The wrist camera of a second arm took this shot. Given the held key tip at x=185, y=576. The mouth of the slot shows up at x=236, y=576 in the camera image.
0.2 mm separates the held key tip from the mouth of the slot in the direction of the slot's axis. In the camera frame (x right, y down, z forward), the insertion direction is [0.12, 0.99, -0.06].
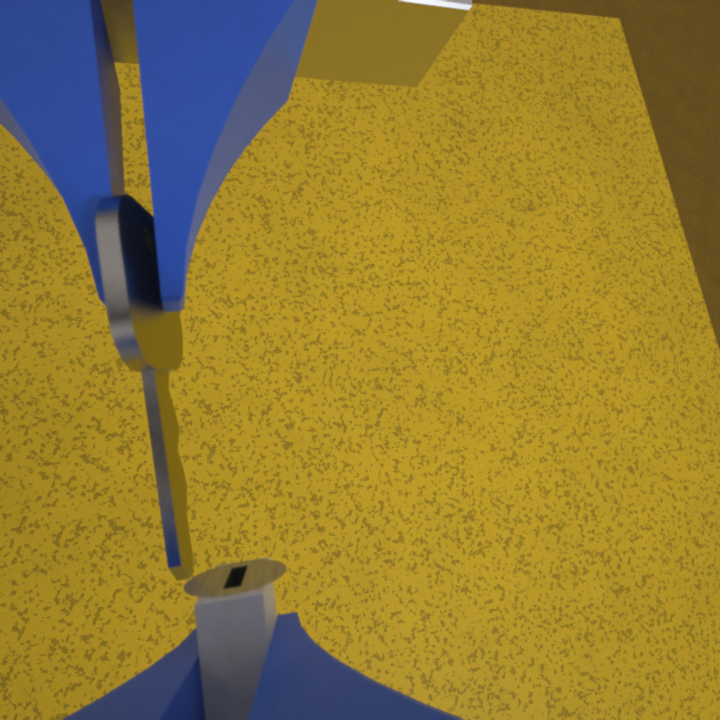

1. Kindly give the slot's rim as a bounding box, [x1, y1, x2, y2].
[222, 565, 248, 589]
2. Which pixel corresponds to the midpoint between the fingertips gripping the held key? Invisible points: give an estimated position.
x=145, y=308
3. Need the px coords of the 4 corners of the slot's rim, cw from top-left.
x=231, y=568, x=248, y=565, x=241, y=586, x=222, y=589
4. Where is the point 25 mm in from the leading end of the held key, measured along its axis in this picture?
x=162, y=411
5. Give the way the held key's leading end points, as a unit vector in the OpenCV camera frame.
[0.15, 0.99, -0.02]
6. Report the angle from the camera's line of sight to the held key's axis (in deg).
73
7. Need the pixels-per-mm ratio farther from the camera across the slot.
2.1
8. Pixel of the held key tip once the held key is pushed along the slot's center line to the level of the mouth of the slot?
x=185, y=577
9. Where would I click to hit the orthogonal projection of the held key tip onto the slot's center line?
x=236, y=575
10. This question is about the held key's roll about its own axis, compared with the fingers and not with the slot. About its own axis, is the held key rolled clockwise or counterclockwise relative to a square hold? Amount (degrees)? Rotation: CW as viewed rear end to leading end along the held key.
14° clockwise
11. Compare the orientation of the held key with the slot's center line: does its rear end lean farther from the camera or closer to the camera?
closer
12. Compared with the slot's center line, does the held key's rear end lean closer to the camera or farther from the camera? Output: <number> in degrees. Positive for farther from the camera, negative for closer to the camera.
-2
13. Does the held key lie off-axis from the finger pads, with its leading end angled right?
yes
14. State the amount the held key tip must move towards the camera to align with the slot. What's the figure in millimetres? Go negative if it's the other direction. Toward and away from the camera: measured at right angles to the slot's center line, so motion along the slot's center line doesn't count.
4.8
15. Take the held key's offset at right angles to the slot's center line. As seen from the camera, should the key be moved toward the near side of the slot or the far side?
near
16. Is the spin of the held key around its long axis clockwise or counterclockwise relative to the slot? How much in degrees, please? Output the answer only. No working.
2° clockwise
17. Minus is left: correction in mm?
7.1 mm
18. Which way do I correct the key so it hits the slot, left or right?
right
